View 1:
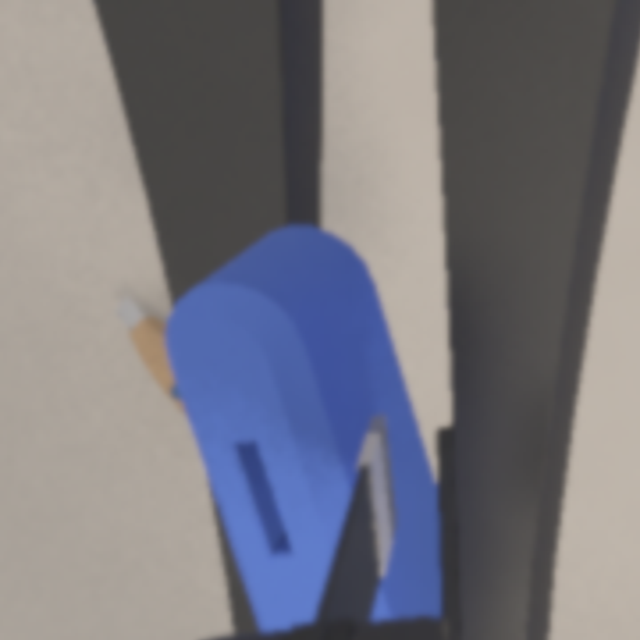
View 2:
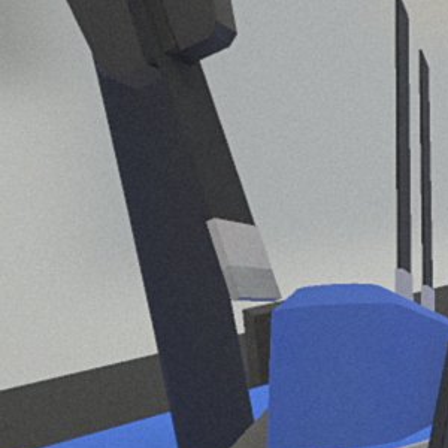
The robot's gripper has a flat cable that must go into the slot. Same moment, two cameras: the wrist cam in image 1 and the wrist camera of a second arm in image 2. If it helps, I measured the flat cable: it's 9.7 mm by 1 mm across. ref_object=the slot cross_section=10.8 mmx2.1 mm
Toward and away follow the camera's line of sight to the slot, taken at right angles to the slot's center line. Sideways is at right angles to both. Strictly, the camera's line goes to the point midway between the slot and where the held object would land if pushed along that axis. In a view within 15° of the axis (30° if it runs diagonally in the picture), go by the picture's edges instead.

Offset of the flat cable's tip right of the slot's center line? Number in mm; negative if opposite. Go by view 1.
6

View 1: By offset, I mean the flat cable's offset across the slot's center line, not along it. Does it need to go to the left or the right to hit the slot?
left

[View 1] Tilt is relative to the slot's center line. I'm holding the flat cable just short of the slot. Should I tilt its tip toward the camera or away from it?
Toward the camera.

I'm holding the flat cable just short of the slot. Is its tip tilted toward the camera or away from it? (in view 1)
Away from the camera.

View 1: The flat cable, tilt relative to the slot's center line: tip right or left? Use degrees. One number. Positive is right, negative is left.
-10.8

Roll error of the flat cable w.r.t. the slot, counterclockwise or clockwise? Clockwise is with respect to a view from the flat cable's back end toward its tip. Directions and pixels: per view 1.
clockwise

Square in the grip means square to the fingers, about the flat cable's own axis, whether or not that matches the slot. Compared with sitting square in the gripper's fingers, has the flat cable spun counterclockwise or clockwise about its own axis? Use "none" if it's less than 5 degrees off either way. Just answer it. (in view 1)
none

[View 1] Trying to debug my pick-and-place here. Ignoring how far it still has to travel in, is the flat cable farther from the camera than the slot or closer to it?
Closer

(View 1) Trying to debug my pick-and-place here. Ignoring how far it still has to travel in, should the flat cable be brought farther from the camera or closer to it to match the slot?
Farther
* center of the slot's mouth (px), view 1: (262, 500)
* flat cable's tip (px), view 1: (385, 469)
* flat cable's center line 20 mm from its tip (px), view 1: (354, 581)
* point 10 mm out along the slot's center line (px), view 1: (200, 560)
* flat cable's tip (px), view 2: (258, 299)
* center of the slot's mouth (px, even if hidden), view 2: (369, 298)
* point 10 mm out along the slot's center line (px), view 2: (369, 218)
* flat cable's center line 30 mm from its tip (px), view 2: (187, 84)
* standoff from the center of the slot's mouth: 1 mm
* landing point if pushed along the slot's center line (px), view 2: (258, 304)
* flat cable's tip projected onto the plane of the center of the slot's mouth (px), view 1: (388, 465)
